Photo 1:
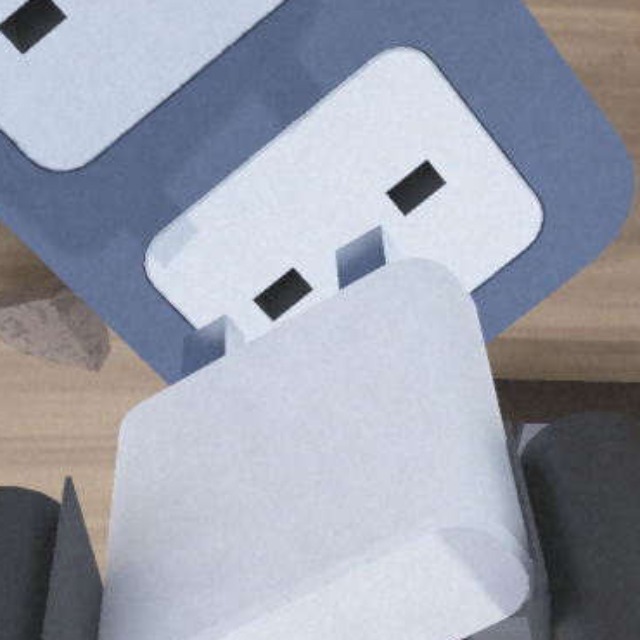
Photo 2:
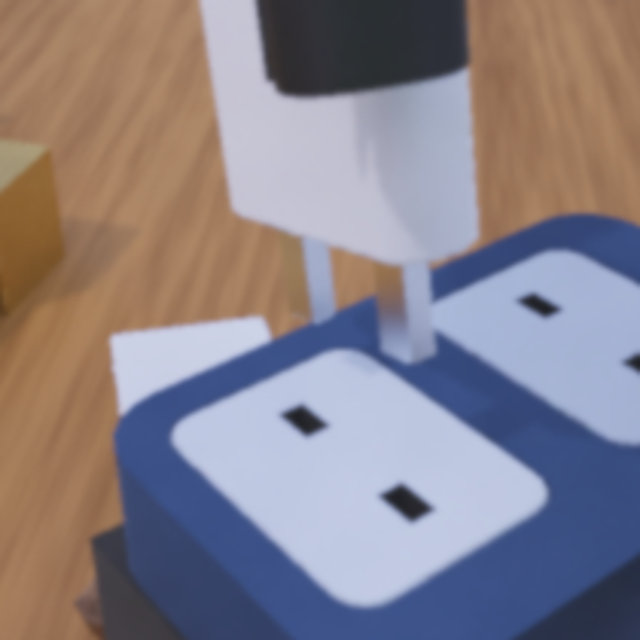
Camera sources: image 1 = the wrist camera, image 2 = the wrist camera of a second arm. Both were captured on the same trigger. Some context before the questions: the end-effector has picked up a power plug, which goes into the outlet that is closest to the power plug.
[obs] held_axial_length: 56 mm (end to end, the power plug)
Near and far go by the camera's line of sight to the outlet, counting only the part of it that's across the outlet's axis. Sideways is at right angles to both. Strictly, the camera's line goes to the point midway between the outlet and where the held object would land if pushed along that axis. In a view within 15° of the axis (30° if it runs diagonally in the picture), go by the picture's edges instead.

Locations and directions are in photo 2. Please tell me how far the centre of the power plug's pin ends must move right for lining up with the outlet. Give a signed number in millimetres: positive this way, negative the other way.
-0.1
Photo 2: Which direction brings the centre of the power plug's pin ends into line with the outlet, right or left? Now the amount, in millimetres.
left, 0.1 mm
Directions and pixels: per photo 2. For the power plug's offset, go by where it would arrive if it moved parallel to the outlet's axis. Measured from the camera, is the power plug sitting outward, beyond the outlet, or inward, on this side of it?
Outward
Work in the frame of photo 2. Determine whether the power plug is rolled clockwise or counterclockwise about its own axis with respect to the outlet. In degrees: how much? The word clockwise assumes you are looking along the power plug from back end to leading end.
clockwise, 2 deg
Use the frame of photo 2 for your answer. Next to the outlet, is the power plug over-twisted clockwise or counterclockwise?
clockwise
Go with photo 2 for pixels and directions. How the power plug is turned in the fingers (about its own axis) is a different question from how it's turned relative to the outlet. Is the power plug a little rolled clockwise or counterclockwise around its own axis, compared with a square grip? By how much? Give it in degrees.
counterclockwise, 26 deg
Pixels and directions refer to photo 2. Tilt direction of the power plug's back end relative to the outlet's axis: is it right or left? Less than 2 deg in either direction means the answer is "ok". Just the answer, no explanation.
left
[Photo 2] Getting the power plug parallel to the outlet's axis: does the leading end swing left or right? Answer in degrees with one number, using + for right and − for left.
-8
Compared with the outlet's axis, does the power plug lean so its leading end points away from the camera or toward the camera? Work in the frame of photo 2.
toward
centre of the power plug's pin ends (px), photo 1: (289, 291)
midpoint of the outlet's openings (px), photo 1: (349, 241)
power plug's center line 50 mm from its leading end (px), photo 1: (304, 601)
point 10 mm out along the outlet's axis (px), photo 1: (371, 276)
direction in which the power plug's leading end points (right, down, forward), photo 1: [0.00, -0.52, 0.85]
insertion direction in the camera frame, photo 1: [-0.20, -0.41, 0.89]
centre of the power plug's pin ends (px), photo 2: (358, 334)
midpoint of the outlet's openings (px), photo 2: (353, 459)
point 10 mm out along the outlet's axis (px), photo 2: (355, 402)
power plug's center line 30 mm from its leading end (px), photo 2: (334, 122)
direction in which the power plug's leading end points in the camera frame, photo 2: [0.14, 0.90, 0.40]
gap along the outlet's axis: 13.3 mm
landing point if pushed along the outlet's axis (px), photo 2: (355, 409)
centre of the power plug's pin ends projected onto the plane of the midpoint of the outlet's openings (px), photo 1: (264, 244)
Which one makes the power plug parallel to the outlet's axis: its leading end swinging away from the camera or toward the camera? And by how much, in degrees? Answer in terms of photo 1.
away, 1 deg
